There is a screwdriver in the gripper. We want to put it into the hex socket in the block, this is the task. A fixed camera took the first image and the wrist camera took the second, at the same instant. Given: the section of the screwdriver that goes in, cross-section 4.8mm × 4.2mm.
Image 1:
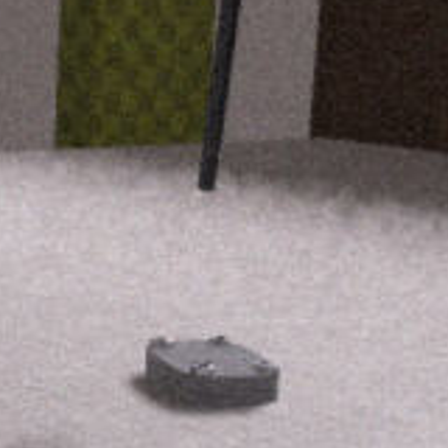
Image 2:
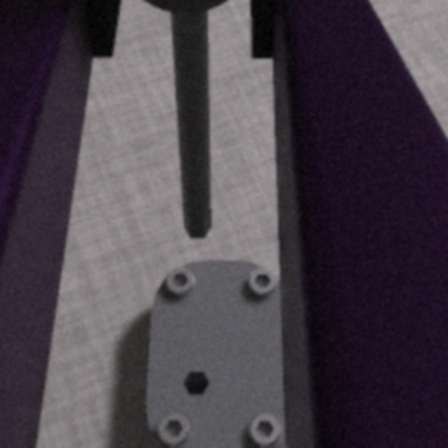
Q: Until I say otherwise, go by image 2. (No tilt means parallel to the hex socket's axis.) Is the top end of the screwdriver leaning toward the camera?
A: Yes
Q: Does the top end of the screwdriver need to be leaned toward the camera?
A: No
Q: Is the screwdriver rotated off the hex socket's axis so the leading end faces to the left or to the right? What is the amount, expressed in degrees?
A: 1 degree right
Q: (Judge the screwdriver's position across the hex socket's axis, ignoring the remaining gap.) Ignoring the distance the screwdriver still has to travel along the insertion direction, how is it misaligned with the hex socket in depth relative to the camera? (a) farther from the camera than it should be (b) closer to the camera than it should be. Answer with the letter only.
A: a
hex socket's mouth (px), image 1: x=203, y=363
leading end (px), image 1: x=205, y=189
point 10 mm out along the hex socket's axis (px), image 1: x=205, y=324
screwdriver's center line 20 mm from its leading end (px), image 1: x=216, y=112
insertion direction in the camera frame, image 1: [-0.03, 0.97, 0.24]
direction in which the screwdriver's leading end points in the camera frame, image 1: [-0.07, 0.91, 0.40]
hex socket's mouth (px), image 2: x=196, y=382
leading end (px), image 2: x=197, y=227
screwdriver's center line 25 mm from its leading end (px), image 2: x=195, y=166
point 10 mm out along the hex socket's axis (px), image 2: x=195, y=357
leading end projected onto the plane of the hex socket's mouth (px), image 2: x=199, y=349
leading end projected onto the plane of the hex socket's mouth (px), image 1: x=195, y=356
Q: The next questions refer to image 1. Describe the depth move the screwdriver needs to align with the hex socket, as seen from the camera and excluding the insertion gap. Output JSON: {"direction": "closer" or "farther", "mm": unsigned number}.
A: {"direction": "closer", "mm": 6}
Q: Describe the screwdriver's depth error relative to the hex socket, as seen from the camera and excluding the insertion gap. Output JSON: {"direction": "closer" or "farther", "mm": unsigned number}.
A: {"direction": "farther", "mm": 6}
